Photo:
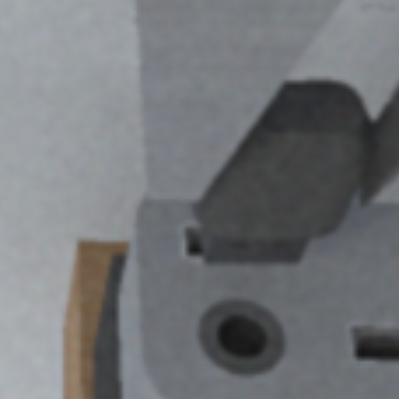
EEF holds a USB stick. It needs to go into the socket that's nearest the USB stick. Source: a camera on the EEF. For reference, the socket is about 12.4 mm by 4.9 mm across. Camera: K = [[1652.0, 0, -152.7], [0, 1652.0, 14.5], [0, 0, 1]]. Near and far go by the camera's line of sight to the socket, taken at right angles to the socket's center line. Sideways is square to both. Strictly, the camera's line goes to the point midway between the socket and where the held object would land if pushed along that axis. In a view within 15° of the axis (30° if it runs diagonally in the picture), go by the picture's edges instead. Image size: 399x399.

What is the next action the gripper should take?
Swing the USB stick's tail end 6 degrees away from the viewer, pivoting on its leading end. Turn it 3 degrees clockwise, as seen from its tail end. Move the USB stick 2 mm to the left and 2 mm away from the viewer. Then slide it straight in.
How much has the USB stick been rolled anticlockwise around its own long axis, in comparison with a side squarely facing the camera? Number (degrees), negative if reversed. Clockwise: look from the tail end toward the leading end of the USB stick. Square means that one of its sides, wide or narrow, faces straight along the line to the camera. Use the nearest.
25
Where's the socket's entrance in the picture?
[232, 243]
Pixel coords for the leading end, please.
[249, 249]
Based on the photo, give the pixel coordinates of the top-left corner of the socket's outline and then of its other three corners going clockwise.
[183, 225], [279, 230], [283, 262], [185, 257]
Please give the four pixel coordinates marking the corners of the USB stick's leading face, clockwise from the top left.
[200, 233], [294, 233], [299, 265], [203, 265]
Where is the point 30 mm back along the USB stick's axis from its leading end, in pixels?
[295, 129]
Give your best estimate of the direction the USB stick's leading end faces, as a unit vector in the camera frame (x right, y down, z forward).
[0.03, 0.56, 0.83]
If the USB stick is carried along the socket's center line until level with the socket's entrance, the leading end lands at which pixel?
[245, 263]
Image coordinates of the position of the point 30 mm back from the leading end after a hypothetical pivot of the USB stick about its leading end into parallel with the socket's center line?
[294, 106]
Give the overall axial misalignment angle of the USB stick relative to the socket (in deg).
6 degrees
